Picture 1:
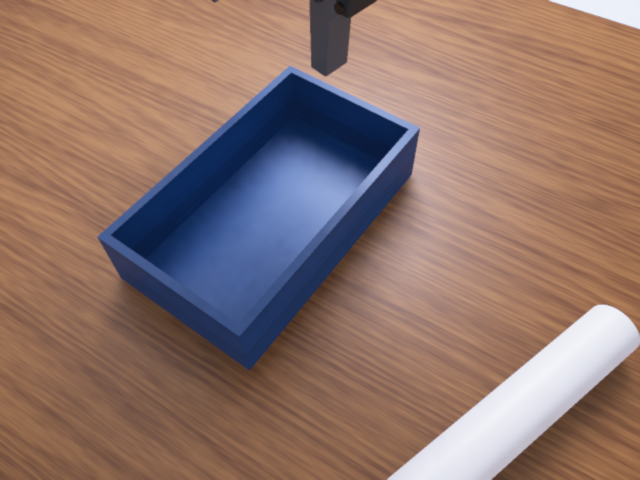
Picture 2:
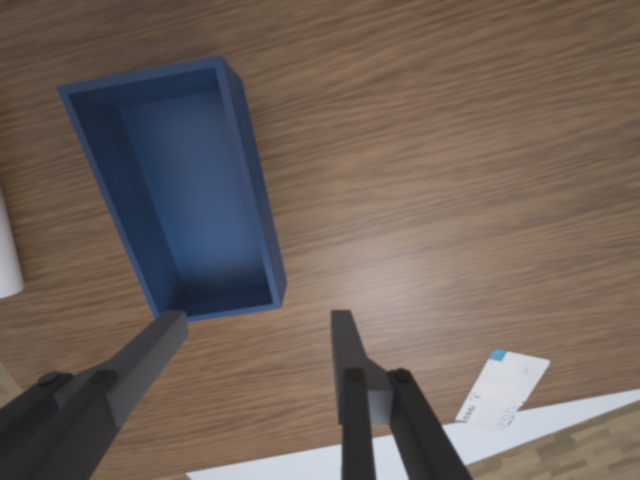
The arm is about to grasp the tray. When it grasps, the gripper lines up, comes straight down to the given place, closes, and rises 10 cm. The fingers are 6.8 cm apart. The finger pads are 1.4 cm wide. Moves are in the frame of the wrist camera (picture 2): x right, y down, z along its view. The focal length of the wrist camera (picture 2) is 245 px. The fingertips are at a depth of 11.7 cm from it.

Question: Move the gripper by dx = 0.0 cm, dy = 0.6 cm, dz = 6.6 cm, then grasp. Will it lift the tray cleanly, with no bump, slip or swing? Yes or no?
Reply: No

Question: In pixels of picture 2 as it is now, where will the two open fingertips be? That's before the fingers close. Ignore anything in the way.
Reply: (234, 301) and (326, 300)

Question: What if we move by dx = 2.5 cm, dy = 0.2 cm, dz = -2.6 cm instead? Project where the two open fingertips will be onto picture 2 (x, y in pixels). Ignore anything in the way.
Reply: (216, 352) and (399, 350)

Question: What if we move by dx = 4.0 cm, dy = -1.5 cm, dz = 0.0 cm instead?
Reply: (272, 291) and (414, 290)

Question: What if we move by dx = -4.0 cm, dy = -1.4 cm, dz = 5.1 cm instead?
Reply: (169, 276) and (268, 276)

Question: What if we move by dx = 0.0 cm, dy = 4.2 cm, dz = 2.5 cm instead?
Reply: (211, 381) and (328, 380)

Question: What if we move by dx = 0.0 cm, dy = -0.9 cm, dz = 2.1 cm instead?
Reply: (207, 293) and (328, 293)

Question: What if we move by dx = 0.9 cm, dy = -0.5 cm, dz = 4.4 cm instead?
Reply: (237, 292) and (340, 292)

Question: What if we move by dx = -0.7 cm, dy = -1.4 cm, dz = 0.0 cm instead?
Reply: (172, 293) and (315, 293)

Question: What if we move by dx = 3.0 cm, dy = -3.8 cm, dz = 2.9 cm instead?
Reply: (263, 241) and (378, 241)
